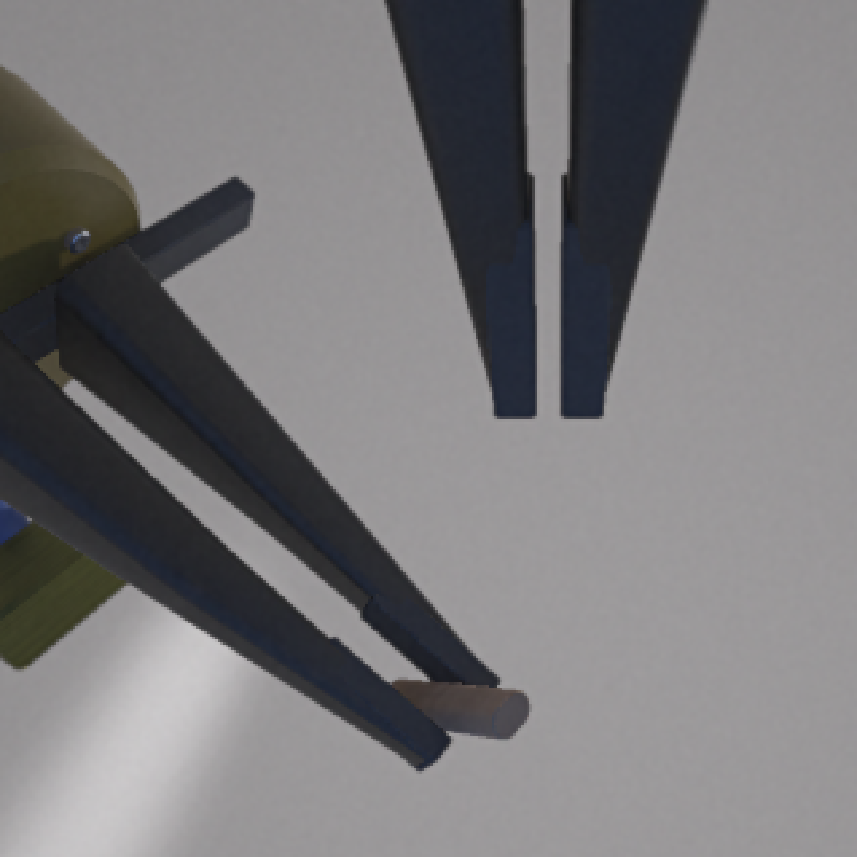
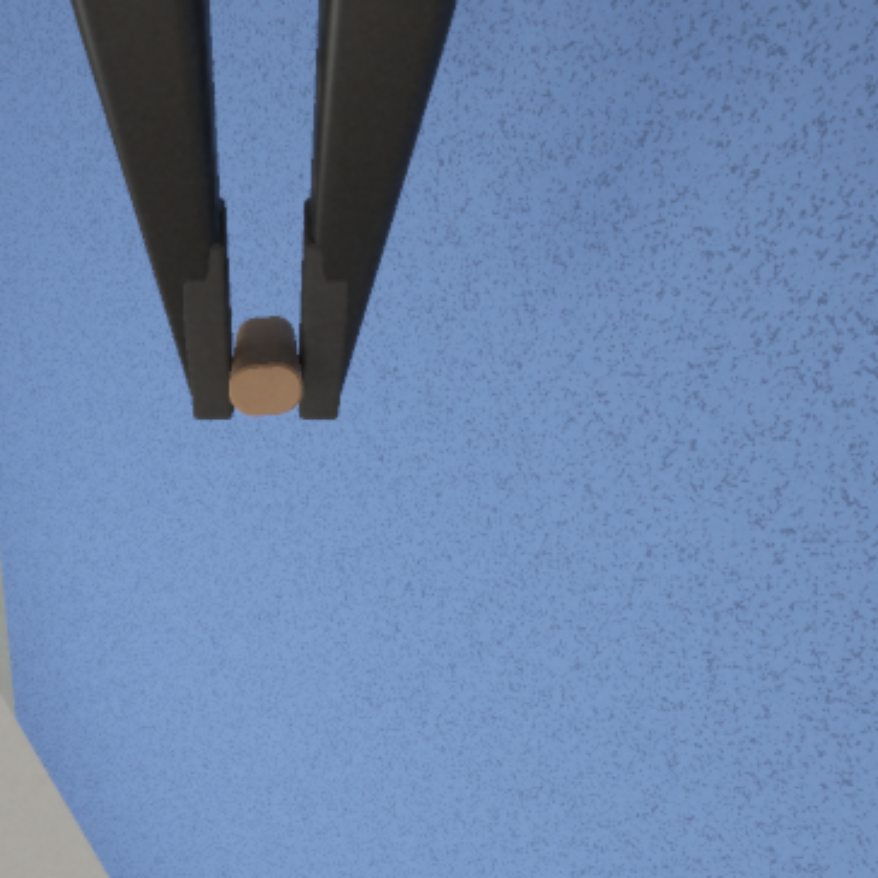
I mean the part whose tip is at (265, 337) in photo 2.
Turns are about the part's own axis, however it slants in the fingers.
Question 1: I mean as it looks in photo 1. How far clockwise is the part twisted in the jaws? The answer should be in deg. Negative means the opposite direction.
4
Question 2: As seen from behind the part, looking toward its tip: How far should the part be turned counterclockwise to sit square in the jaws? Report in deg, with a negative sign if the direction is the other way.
-4
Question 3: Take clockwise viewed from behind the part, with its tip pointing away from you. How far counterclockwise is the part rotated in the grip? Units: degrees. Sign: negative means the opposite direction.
4
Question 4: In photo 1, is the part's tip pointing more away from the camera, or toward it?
toward
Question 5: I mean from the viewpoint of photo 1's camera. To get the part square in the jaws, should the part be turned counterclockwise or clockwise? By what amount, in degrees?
counterclockwise, 4°
